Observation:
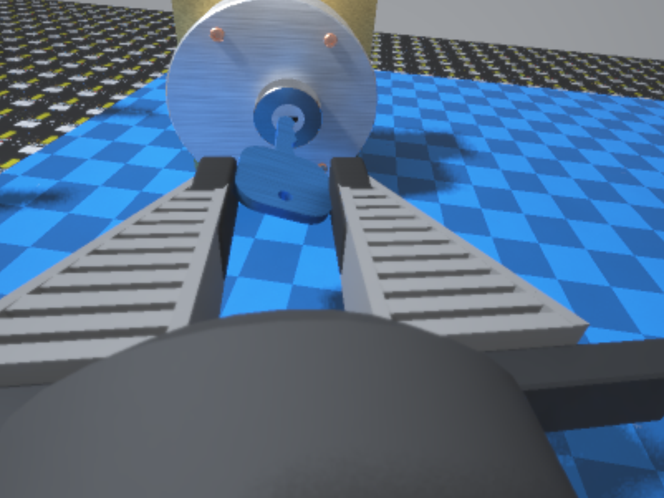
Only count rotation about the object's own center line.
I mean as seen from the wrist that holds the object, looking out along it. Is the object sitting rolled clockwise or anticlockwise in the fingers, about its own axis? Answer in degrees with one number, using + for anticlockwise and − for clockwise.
-18.7

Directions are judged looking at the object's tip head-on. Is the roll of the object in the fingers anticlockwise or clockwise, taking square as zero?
anticlockwise

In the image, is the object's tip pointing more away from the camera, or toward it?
away
